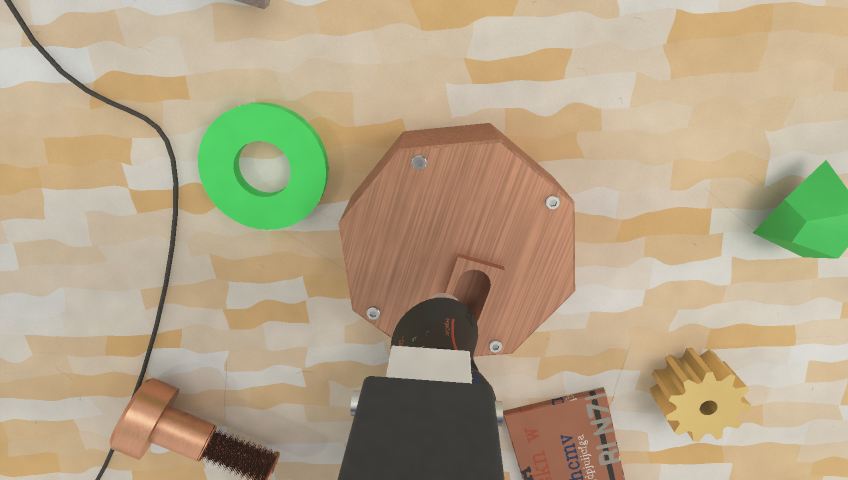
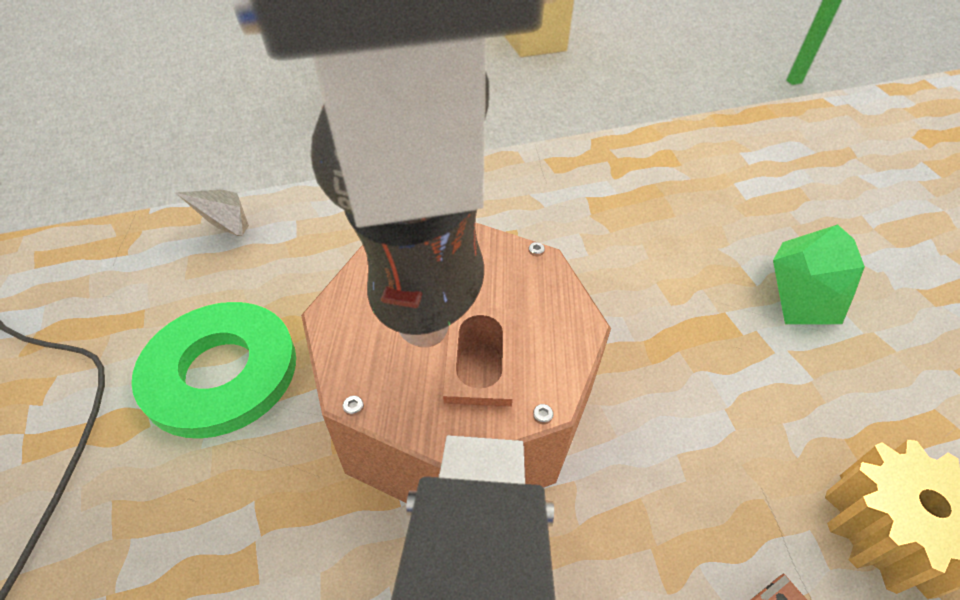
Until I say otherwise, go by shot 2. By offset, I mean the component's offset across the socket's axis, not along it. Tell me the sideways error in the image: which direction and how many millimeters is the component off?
Left, 14.1 mm
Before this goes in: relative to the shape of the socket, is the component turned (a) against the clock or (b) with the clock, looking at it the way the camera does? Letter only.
b
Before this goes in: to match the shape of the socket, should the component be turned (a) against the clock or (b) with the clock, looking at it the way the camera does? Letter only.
a
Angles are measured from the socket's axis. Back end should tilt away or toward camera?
away
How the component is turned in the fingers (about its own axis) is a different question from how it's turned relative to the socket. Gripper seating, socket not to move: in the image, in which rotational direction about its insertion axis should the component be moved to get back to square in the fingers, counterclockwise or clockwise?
Counterclockwise
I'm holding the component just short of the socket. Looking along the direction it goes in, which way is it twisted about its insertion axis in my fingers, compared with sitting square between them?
Clockwise
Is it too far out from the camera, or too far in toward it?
Too far in toward the camera, 1.2 mm.
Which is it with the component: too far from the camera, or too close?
Too close to the camera, 1.2 mm.
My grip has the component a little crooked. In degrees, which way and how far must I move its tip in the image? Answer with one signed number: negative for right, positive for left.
1.8°
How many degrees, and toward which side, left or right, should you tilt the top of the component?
1.8 degrees, right
